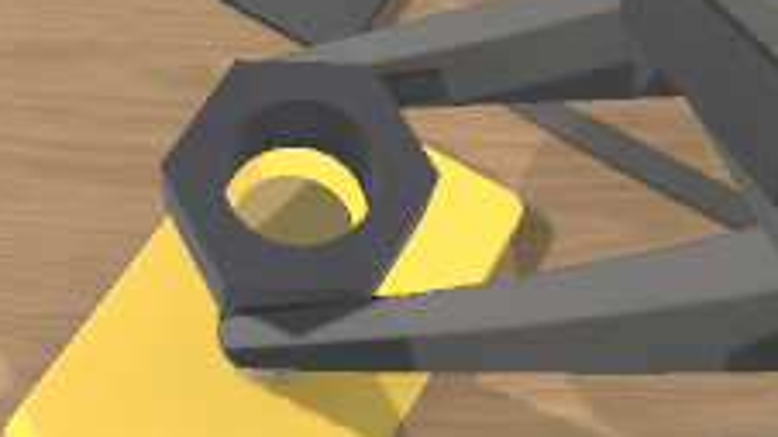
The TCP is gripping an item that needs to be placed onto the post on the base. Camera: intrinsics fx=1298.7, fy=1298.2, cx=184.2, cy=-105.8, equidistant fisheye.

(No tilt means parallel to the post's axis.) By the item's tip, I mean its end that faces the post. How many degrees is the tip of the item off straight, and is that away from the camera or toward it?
7°, away from the camera
